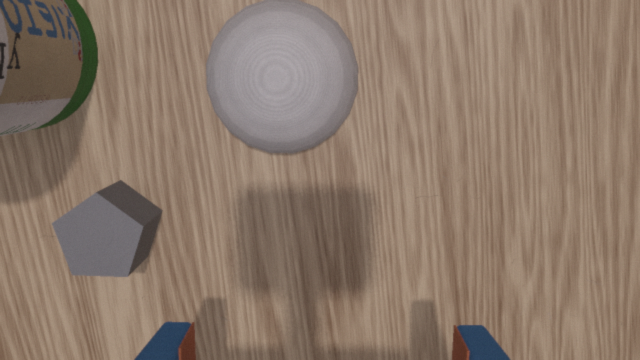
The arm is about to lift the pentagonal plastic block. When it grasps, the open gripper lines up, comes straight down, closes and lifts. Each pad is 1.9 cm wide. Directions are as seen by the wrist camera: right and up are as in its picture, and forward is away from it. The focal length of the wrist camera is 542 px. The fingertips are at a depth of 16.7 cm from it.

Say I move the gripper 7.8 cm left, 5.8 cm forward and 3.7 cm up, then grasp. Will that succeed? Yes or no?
Yes

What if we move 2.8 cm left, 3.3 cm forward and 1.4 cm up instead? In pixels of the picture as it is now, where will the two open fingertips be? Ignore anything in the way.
(139, 283) and (353, 285)
